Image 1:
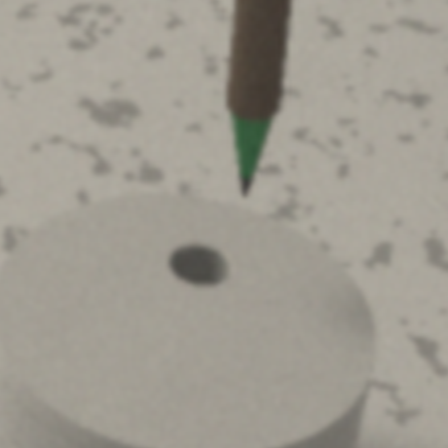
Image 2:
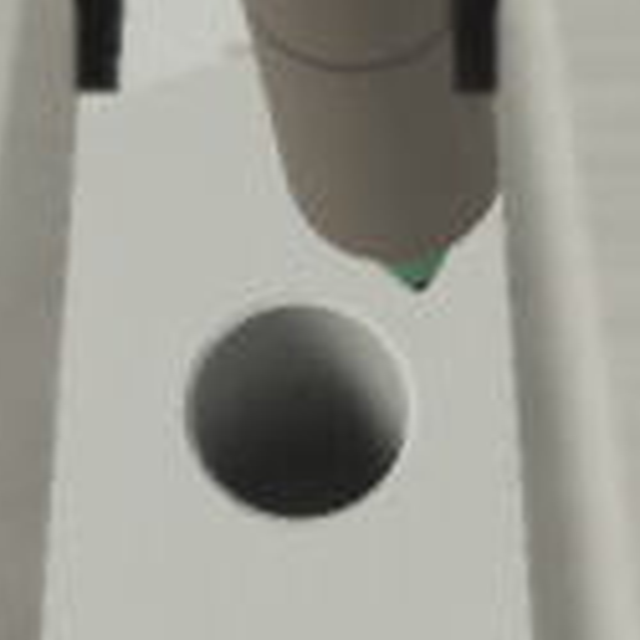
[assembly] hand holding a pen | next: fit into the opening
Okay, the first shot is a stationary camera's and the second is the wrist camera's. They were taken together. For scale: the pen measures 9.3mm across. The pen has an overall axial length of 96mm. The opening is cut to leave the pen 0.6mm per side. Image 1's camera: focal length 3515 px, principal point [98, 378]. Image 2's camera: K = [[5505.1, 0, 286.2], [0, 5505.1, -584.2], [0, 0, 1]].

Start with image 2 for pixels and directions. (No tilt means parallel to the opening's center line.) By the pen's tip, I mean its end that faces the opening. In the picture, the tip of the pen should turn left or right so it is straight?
left

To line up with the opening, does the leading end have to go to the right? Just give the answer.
no

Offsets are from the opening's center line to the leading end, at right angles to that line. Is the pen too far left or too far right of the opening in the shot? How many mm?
Right, 5.2 mm

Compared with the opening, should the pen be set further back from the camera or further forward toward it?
Further forward

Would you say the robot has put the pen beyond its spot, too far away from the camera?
Yes

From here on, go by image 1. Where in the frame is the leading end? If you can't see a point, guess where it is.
[244, 195]

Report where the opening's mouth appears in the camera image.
[201, 264]

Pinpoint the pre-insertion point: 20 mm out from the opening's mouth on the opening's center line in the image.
[216, 174]

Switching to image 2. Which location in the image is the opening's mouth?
[300, 408]

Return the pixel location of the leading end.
[418, 283]

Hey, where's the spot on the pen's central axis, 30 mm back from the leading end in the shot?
[378, 70]

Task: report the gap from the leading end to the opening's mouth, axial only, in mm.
17.8 mm

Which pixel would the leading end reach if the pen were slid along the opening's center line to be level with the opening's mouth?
[410, 388]

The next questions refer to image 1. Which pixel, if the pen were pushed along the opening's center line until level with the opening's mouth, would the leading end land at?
[230, 275]
